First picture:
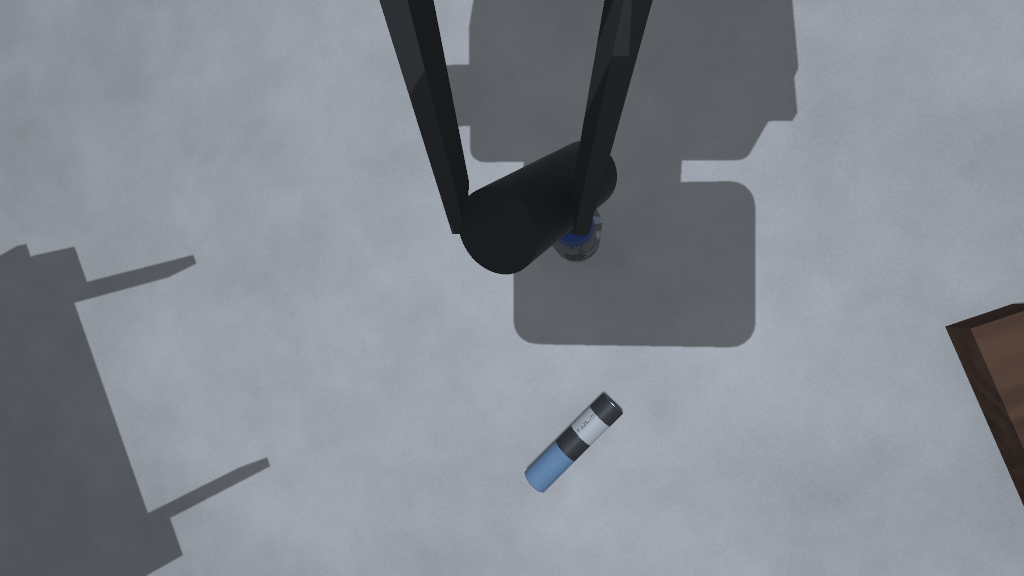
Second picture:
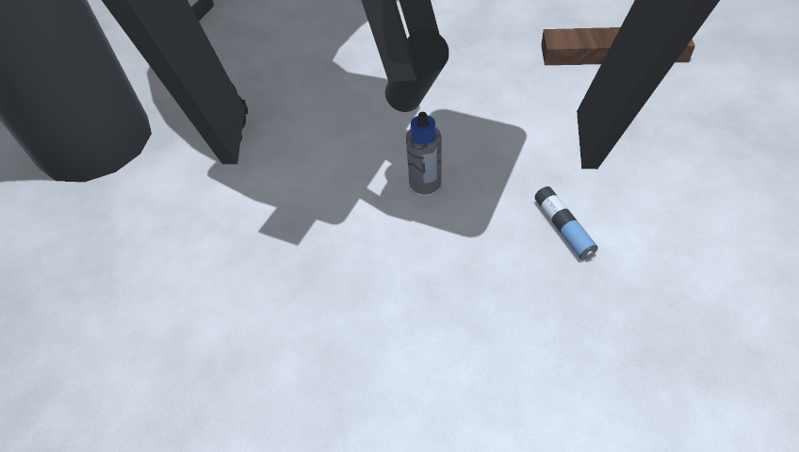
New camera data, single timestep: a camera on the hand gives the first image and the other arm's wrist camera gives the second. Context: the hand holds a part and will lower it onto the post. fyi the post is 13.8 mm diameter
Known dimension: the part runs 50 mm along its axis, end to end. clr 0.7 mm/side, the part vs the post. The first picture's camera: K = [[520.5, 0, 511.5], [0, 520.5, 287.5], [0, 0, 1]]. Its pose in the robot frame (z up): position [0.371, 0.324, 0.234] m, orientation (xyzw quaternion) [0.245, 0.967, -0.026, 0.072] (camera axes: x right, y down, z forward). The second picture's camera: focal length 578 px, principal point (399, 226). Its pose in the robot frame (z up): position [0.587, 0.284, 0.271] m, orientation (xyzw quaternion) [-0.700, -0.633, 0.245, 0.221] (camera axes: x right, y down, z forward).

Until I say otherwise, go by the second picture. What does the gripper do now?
Tilt the part's upper end 13 deg left and 31 deg to the far side, pivoting on its leading end. Shift the part 8.8 mm right and 8.6 mm to the near side. Then slide it straight on.
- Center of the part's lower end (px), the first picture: (584, 174)
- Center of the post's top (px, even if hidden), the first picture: (571, 219)
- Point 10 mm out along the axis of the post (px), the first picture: (570, 214)
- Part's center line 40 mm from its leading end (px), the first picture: (518, 218)
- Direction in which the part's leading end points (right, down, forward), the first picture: [0.48, -0.41, 0.78]
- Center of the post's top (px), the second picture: (422, 114)
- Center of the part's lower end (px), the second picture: (403, 93)
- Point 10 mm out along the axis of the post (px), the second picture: (421, 98)
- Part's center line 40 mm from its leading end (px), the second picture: (421, 60)
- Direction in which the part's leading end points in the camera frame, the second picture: [-0.19, 0.14, 0.97]
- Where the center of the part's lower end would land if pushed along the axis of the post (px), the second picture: (404, 104)
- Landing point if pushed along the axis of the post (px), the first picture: (585, 180)
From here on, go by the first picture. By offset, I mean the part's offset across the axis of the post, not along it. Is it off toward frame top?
Yes
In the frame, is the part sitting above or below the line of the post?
Above
